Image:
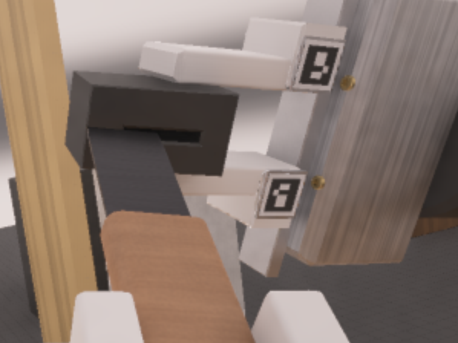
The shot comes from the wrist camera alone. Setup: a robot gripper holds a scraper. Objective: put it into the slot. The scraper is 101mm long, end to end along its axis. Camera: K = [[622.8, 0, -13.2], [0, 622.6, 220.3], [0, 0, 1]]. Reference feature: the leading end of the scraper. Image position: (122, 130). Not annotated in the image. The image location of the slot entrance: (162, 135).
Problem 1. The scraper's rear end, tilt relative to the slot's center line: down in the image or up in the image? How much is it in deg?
Down, 19.8 degrees
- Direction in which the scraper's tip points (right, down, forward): [0.00, -0.65, 0.76]
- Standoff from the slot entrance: 5 mm
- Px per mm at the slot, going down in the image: 3.4
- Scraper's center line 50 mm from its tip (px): (160, 252)
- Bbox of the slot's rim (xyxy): [122, 127, 202, 143]
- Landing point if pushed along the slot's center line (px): (117, 126)
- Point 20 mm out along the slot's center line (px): (185, 153)
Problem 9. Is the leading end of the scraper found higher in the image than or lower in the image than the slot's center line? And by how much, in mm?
Higher, 3 mm
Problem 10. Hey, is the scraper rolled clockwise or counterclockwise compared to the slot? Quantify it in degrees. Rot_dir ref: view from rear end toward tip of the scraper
Clockwise, 1.7 degrees
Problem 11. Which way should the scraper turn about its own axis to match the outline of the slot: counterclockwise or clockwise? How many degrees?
Counterclockwise, 1.7 degrees
